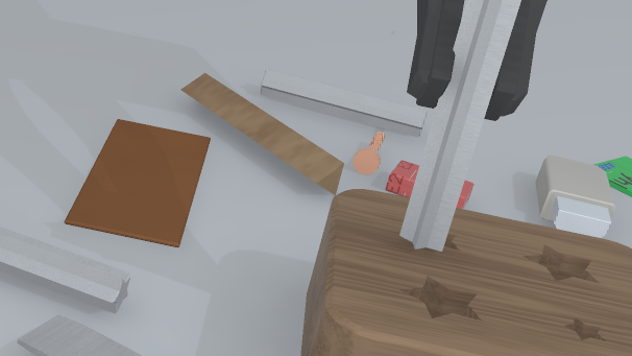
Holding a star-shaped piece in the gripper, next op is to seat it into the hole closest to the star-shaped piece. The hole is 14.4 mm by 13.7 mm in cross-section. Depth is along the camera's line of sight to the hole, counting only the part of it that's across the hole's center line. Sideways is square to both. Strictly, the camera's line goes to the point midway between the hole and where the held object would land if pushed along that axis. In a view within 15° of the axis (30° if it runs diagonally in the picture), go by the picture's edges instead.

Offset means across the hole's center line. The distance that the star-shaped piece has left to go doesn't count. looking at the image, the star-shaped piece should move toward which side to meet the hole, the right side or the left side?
the right side
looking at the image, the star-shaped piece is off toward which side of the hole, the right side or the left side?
the left side
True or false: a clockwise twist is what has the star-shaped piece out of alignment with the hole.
True
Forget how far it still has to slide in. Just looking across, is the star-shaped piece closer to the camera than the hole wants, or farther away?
closer
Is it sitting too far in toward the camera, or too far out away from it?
Too far in toward the camera
